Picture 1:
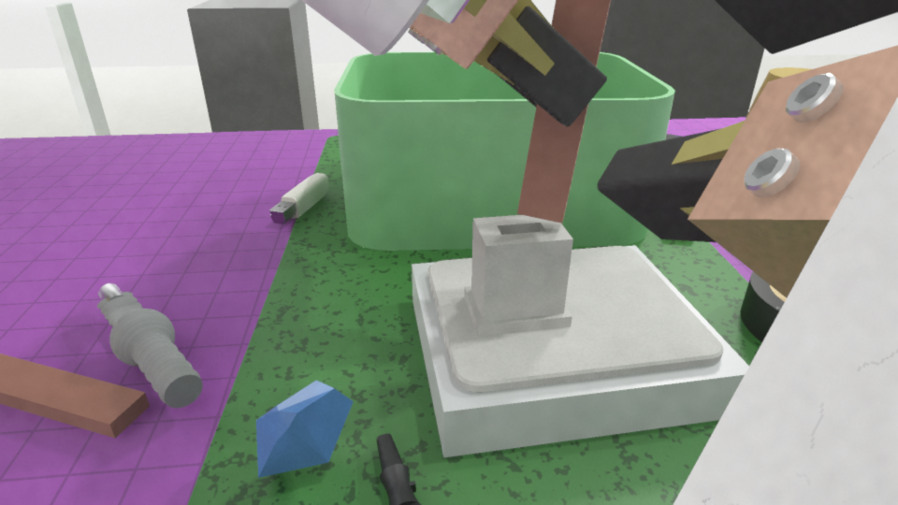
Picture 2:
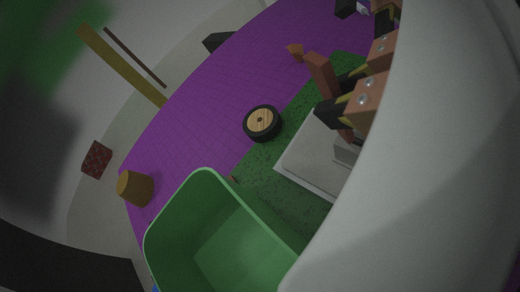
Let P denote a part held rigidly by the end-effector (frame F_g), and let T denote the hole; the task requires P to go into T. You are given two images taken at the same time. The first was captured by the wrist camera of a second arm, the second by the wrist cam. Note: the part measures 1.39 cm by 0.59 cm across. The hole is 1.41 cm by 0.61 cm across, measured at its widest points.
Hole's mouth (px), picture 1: (521, 228)
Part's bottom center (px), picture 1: (540, 215)
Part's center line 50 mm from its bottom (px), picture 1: (574, 45)
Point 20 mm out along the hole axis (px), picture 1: (525, 167)
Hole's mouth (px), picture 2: (354, 140)
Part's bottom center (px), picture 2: (346, 136)
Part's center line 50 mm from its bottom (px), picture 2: (328, 88)
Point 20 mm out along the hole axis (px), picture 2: (355, 124)
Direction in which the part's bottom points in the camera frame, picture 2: [0.55, 0.44, 0.71]
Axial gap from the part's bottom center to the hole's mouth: 3 mm
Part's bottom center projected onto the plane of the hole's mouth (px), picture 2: (346, 138)
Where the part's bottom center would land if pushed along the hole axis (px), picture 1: (539, 225)
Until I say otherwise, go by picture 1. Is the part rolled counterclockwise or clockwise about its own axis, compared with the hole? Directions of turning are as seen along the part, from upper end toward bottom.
Clockwise
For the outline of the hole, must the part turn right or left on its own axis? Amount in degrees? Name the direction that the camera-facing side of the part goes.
Right, 26.2°
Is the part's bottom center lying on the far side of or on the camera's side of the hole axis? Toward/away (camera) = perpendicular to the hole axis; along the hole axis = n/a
Far side
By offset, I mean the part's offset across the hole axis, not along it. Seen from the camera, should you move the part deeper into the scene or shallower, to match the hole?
Shallower
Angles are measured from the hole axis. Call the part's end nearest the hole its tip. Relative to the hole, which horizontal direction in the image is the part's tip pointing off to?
Left
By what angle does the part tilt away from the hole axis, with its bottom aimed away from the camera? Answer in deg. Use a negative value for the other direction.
-6.4
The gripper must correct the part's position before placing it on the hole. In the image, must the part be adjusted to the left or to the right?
To the left
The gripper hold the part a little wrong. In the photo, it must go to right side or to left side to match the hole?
Left side
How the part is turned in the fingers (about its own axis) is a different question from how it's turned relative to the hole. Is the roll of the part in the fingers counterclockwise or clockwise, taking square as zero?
Clockwise
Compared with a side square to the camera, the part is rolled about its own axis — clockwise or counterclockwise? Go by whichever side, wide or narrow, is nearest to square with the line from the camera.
Clockwise
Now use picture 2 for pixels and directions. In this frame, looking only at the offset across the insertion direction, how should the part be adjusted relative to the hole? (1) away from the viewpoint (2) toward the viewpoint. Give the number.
2
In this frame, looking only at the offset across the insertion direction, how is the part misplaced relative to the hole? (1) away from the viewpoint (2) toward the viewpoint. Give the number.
1
